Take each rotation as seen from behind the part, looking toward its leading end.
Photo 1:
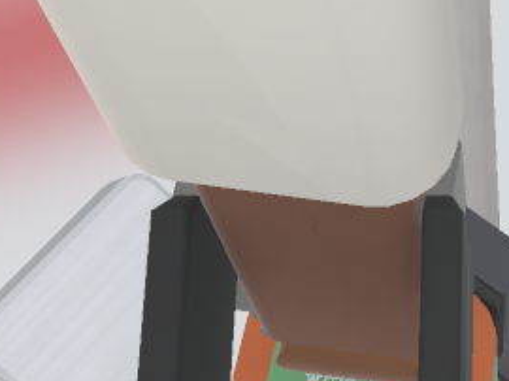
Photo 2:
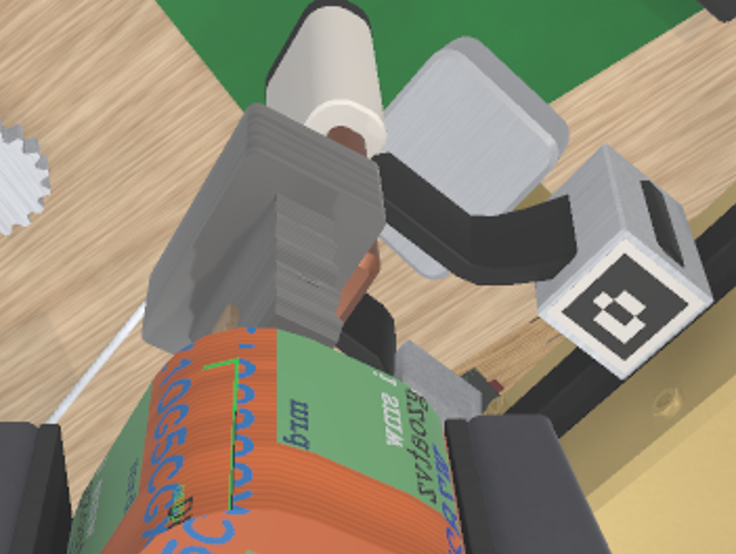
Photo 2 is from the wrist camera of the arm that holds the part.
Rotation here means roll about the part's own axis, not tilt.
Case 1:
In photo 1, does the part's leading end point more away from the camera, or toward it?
Toward
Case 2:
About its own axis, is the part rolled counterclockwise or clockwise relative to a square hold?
Clockwise
